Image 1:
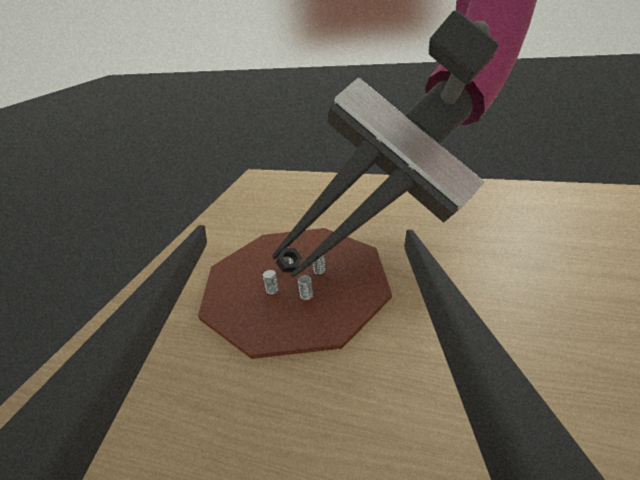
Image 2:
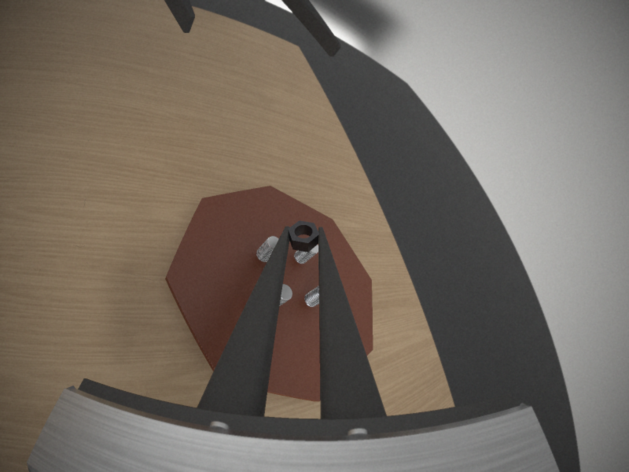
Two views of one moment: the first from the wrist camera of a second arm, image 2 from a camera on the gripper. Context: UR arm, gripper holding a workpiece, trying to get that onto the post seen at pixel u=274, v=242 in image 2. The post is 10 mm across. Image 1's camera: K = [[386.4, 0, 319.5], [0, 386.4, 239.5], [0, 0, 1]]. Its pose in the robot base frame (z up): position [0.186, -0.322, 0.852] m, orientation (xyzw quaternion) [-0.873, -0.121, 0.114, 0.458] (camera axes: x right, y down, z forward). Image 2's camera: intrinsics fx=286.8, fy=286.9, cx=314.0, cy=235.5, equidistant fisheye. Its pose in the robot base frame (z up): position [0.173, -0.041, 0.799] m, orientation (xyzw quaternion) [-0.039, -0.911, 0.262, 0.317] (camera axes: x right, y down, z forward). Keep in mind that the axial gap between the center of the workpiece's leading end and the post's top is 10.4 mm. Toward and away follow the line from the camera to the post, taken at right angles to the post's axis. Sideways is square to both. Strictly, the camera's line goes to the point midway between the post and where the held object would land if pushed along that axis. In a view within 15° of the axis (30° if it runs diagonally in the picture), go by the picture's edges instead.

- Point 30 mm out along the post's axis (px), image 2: [301, 215]
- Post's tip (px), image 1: [304, 279]
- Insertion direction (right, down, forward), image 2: [-0.56, 0.50, 0.66]
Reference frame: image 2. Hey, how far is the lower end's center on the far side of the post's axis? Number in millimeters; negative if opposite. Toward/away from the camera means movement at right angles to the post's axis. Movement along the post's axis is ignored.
+8.1
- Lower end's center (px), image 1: [287, 262]
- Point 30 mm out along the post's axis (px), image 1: [299, 245]
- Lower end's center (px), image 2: [303, 241]
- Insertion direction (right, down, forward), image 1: [0.09, 0.83, 0.55]
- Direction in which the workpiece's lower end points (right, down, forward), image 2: [-0.02, 0.67, 0.74]
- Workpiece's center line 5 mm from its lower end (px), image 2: [303, 235]
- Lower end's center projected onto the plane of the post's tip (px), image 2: [294, 249]
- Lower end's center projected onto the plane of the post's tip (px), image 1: [289, 273]
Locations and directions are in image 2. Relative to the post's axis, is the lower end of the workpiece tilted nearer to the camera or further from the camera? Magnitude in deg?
15 degrees further
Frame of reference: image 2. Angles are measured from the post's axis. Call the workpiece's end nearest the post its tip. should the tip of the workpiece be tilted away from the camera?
no
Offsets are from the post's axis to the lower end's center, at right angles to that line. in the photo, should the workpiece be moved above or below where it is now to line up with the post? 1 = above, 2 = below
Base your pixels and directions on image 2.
1
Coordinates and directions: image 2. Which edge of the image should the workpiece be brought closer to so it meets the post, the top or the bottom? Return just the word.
top
